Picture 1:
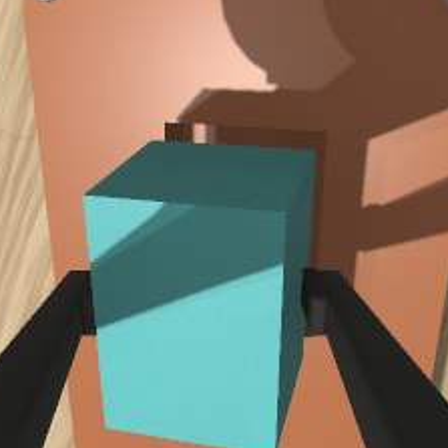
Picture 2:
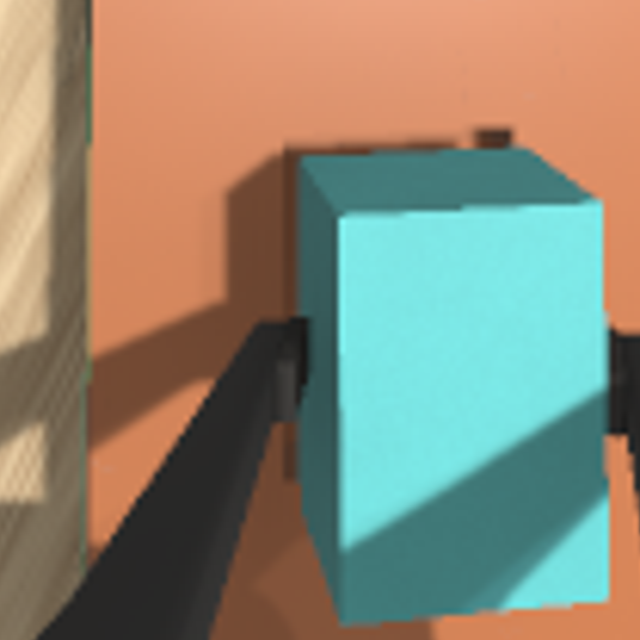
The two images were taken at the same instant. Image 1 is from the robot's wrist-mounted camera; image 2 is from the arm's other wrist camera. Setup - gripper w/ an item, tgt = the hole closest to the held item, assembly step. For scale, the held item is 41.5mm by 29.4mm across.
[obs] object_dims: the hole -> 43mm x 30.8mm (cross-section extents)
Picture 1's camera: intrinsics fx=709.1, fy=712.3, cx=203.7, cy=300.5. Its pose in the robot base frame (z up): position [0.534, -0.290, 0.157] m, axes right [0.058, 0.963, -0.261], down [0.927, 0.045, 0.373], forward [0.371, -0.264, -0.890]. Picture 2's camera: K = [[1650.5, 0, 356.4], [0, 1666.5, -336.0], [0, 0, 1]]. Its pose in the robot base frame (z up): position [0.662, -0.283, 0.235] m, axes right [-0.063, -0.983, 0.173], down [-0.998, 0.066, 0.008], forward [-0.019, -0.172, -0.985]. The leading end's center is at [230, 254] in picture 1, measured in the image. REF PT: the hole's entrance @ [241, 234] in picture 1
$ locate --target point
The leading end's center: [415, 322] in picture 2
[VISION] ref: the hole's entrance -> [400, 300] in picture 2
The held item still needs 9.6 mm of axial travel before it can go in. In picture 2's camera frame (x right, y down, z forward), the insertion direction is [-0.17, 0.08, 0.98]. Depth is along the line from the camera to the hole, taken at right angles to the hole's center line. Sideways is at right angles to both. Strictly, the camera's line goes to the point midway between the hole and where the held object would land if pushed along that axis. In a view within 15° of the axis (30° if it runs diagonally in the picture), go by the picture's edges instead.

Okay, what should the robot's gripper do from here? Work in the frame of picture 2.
It's lined up and straight, so guide it straight in.

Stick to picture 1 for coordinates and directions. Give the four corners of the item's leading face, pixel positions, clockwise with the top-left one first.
[151, 139], [315, 150], [302, 358], [161, 339]

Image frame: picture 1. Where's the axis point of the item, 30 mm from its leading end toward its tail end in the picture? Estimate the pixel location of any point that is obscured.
[184, 333]

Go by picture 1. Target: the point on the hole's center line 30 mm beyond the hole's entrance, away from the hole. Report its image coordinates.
[202, 303]

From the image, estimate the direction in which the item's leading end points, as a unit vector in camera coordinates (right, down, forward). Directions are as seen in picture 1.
[0.27, -0.45, 0.85]

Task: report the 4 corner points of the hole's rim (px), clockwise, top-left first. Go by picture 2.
[282, 136], [512, 126], [516, 463], [283, 481]

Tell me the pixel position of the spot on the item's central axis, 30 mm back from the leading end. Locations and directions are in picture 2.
[475, 409]

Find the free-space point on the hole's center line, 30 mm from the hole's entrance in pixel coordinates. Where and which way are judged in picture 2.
[453, 380]

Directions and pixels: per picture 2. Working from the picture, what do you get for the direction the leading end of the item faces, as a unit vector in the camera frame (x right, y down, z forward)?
[-0.18, 0.08, 0.98]

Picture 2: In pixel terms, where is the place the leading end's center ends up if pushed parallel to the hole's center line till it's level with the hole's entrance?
[400, 299]

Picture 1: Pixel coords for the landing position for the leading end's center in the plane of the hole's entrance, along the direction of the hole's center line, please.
[241, 235]
